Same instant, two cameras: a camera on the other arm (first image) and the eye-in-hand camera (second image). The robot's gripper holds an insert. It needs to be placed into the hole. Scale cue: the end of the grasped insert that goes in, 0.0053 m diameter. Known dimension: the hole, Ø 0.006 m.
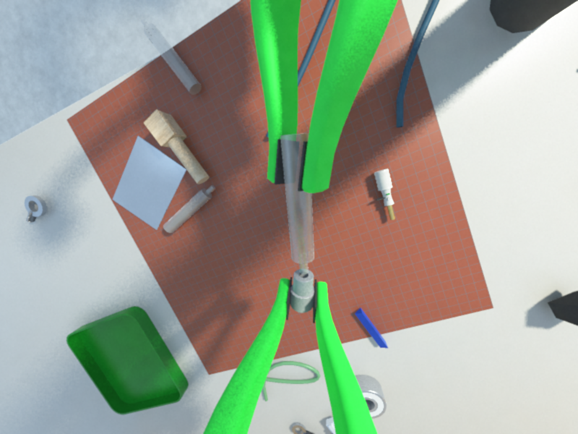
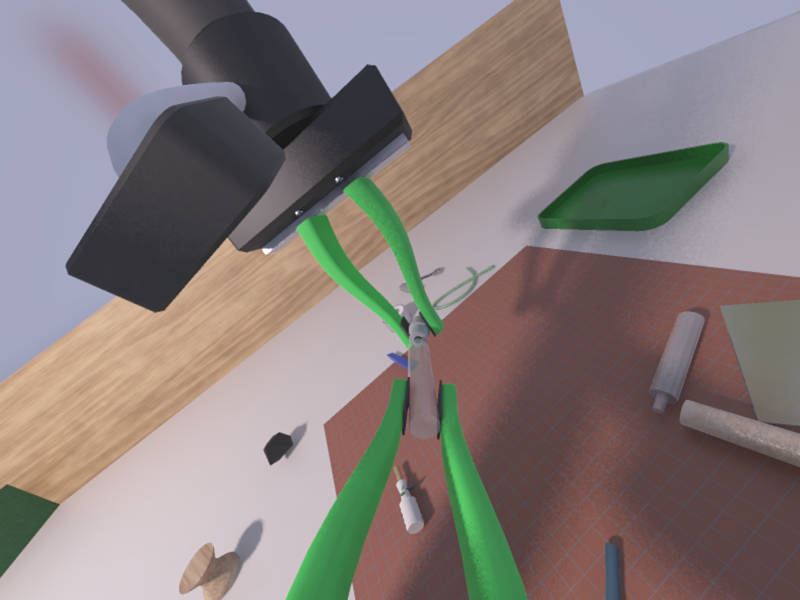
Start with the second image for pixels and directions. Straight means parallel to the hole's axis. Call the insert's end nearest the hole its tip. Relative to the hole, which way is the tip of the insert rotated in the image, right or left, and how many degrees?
Left, 6 degrees
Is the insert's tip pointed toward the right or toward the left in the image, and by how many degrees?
Toward the left, 6°
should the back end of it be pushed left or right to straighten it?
left
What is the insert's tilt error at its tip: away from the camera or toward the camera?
The tip is off by 3° away from the camera.
